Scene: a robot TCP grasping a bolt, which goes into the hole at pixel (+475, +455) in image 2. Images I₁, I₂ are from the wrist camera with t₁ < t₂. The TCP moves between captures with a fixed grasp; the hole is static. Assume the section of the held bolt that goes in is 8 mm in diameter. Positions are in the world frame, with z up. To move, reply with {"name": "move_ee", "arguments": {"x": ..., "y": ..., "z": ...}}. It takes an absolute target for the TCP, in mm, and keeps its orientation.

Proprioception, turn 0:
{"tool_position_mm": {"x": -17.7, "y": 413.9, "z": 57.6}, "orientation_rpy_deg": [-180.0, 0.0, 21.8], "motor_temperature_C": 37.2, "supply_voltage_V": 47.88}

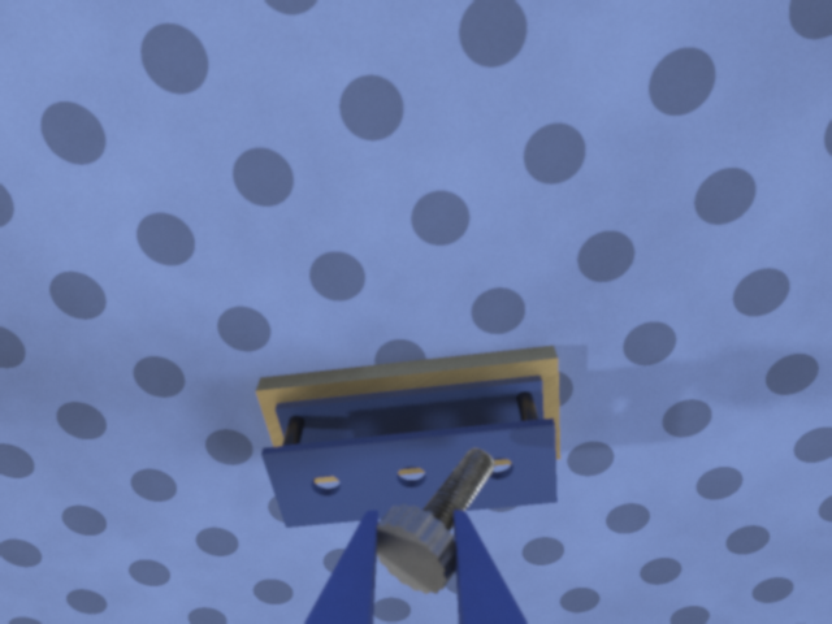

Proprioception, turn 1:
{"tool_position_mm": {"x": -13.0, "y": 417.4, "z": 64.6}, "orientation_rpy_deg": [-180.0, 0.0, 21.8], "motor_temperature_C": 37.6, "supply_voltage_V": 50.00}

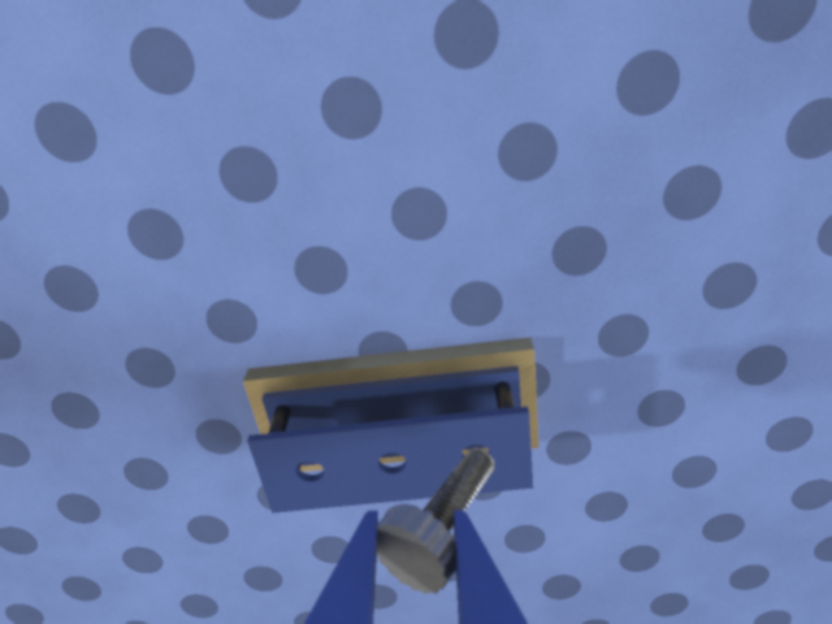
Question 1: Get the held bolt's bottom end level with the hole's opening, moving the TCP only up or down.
{"name": "move_ee", "arguments": {"x": -13.0, "y": 417.4, "z": 48.0}}
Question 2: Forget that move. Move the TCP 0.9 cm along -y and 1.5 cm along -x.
{"name": "move_ee", "arguments": {"x": -28.0, "y": 408.4, "z": 64.6}}
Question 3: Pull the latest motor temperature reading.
37.6 C
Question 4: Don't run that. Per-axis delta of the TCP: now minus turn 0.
{"x": 4.7, "y": 3.5, "z": 7.0}
